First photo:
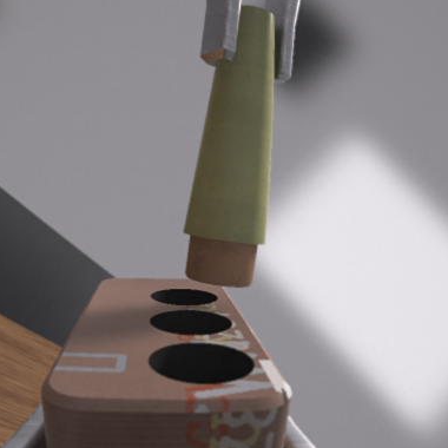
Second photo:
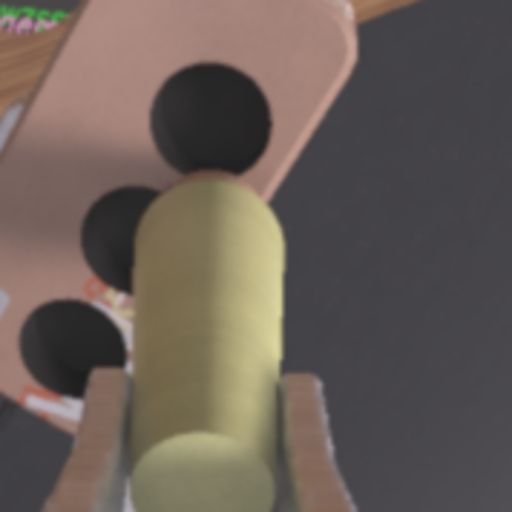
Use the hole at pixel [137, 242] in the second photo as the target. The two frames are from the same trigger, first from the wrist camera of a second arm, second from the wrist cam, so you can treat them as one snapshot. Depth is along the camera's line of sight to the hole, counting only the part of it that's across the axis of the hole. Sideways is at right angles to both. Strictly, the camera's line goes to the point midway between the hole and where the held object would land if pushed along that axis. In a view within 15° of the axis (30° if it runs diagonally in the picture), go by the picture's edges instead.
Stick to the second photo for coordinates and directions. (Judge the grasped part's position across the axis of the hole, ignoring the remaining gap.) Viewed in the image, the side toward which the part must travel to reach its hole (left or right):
Left
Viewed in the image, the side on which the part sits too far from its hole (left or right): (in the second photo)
Right
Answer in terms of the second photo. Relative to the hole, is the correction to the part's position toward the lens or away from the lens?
Away from the lens
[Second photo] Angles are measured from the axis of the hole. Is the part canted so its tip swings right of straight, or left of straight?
Left
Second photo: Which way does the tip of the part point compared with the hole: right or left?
Left
